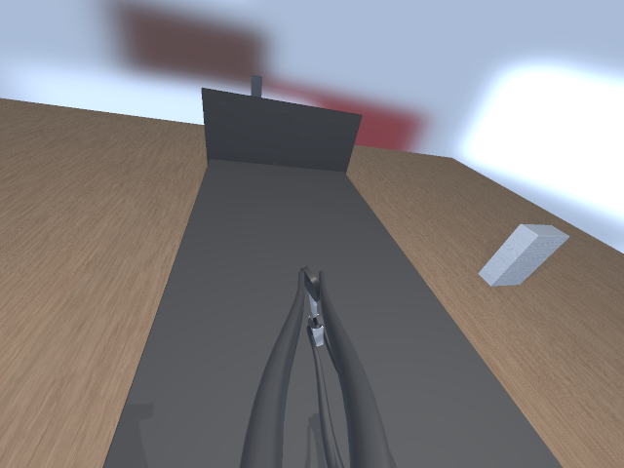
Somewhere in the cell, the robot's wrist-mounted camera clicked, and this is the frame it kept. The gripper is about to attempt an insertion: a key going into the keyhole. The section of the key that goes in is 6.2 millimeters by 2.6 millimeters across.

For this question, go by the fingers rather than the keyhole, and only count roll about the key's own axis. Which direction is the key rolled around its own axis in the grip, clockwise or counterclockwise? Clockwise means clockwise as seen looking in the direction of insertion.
Counterclockwise
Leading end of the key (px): (315, 315)
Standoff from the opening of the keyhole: 0.9 cm
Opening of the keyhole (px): (315, 321)
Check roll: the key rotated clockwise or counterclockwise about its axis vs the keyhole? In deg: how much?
Can't tell exactly from this view: probably between 12 degrees clockwise and 20 degrees counterclockwise. A closer look or another angle would help.
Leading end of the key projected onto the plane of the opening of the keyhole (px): (315, 321)
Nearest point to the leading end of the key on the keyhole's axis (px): (315, 315)
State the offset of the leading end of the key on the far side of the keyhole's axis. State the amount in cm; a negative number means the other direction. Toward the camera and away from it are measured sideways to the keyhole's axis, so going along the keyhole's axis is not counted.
0.0
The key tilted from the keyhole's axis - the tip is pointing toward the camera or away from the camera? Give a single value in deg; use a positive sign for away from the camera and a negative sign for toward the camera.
0
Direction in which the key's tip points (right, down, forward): [0.08, 0.74, 0.67]
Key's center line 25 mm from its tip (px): (312, 297)
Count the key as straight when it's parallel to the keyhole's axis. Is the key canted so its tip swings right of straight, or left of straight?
Right
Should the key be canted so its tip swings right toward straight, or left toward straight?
Left
